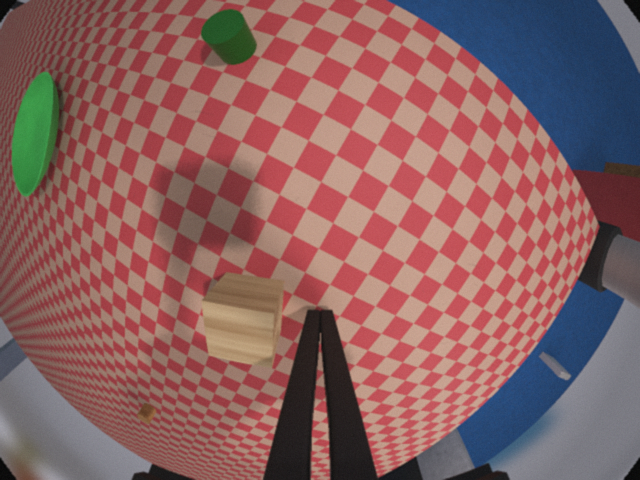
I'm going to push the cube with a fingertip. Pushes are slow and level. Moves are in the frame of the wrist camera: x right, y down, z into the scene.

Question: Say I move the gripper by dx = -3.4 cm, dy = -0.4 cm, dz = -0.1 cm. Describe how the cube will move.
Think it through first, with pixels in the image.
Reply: The push goes from [320, 317] to [269, 311].
In the image, it goes mostly left.
The center of mass is at [246, 318]. Projected to the push's height, it's at [251, 308].
The push's line passes through the center of mass.
Pushing left, through the center of mass, slides it with almost no turn.
Answer: It slides along with almost no turn.

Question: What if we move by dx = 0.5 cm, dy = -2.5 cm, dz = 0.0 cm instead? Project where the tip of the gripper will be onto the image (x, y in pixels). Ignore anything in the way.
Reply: [327, 280]

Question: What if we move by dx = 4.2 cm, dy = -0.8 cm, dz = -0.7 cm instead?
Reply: [383, 307]
